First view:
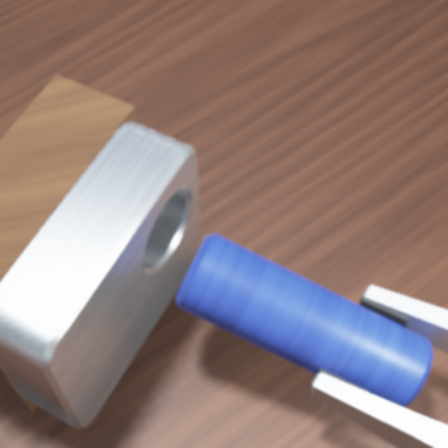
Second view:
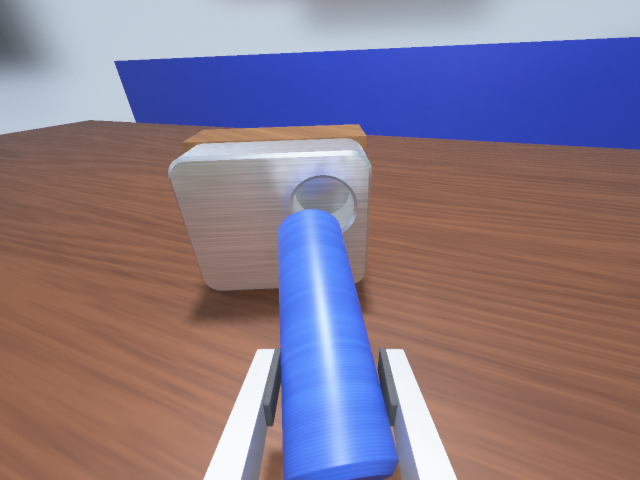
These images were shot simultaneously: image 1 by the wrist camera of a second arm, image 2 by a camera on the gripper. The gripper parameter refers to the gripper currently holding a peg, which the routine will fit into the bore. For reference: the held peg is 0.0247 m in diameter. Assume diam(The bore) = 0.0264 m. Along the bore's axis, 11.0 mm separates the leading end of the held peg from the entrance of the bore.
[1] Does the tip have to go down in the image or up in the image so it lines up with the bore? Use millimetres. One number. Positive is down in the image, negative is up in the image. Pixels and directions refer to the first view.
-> -7.0

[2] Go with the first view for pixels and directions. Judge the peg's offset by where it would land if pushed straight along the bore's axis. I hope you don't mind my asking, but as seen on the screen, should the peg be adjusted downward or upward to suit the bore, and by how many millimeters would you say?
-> Upward, 7.0 mm

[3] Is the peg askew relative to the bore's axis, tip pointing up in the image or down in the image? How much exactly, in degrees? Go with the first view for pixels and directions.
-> Up, 1°

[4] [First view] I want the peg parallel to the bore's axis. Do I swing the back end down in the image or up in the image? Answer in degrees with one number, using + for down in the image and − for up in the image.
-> -1

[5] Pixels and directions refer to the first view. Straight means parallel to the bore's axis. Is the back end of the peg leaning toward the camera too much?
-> No

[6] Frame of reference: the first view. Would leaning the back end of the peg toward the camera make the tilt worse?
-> No
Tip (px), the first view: (190, 267)
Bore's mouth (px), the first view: (168, 230)
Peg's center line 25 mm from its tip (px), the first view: (265, 304)
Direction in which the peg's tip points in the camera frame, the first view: [-0.89, -0.44, 0.04]
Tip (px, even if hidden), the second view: (309, 230)
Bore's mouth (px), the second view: (323, 208)
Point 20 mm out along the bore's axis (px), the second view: (324, 232)
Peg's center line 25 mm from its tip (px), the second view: (316, 281)
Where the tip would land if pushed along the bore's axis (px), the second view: (309, 217)
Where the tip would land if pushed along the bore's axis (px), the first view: (159, 252)

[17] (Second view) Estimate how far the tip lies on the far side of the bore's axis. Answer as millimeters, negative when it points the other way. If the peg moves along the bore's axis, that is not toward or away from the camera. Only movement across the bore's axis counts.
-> 4.3

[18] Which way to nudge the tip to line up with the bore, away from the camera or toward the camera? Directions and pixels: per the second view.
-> Toward
